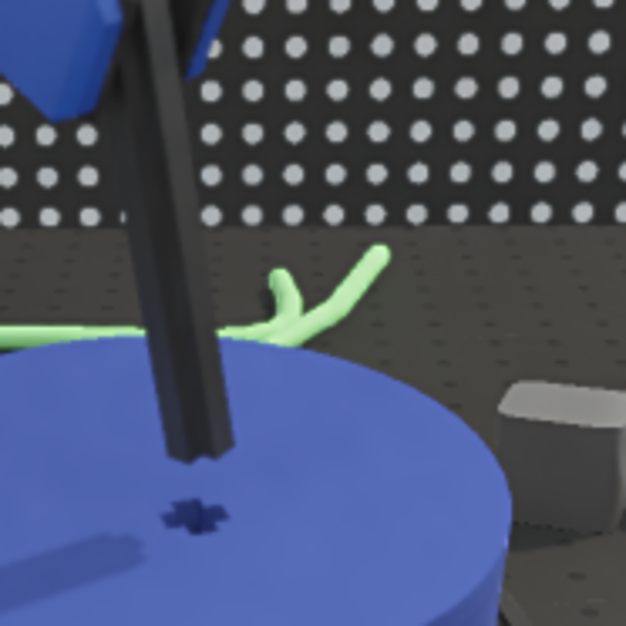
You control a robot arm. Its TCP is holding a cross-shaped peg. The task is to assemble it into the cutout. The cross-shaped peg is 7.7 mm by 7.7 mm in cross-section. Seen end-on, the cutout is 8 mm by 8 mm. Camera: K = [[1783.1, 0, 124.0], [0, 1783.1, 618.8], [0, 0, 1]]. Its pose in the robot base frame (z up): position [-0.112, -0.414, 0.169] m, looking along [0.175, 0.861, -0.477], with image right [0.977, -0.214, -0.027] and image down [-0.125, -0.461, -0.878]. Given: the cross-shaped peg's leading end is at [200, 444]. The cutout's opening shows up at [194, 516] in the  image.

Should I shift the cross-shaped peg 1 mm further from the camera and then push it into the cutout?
No. Tilt the cross-shaped peg's rear end 10° to the right and 4° further from the camera, pivoting on its tip. Twist it 31° clockwise, as seen from its rear end. Then make that move, and push it straight in.

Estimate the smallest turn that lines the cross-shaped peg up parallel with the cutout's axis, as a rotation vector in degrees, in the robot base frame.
[-2, 10, 1]

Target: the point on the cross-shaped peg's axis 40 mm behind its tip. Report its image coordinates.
[145, 117]

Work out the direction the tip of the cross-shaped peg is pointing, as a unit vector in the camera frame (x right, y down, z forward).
[0.16, 0.77, 0.61]

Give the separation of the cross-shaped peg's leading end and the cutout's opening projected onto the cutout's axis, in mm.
10 mm

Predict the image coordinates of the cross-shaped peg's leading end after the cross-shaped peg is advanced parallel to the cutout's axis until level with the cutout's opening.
[197, 522]

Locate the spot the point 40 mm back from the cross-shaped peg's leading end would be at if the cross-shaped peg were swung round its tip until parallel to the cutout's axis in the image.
[211, 102]
